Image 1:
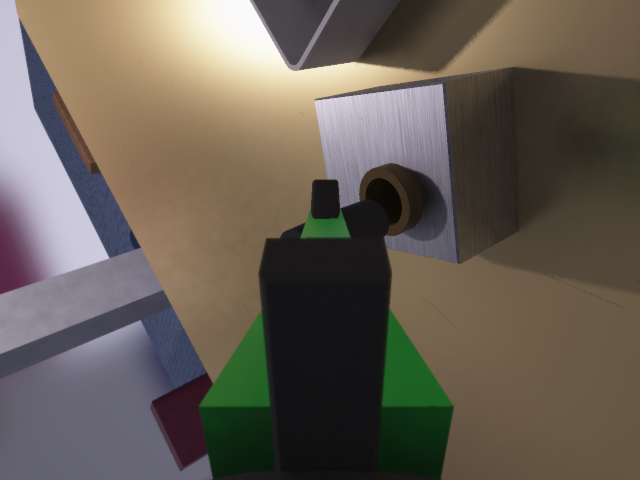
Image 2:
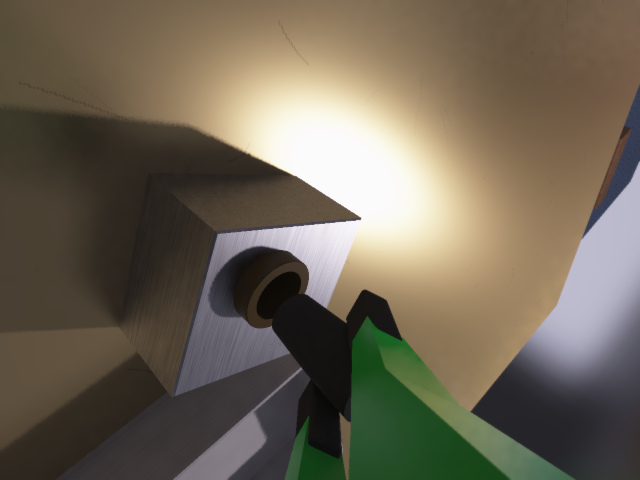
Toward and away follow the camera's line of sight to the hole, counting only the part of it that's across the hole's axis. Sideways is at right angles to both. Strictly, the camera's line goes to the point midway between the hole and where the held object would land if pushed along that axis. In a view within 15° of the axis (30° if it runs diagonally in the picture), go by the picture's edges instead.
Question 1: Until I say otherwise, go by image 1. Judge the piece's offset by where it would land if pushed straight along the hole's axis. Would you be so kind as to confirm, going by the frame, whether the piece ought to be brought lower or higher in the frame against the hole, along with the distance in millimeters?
Higher, 4.4 mm

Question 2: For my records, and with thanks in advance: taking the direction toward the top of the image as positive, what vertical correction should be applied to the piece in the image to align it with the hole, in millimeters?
+4.4 mm

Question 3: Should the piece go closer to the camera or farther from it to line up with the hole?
Farther

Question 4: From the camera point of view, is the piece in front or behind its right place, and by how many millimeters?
In front, 4.8 mm

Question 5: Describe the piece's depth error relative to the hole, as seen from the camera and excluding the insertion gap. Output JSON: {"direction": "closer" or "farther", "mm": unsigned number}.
{"direction": "closer", "mm": 4.8}

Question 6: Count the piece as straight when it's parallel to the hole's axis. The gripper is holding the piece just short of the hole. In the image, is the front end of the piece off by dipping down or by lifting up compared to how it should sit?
up

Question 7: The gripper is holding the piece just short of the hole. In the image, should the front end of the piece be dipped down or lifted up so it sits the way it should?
down

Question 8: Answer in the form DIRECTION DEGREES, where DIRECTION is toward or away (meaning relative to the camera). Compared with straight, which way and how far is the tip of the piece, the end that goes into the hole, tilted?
away 5

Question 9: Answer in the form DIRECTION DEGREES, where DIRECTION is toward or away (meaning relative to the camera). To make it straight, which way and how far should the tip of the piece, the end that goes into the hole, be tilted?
toward 5

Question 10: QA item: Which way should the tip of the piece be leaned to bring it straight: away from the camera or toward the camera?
The tip should be leaned 5° toward the camera.
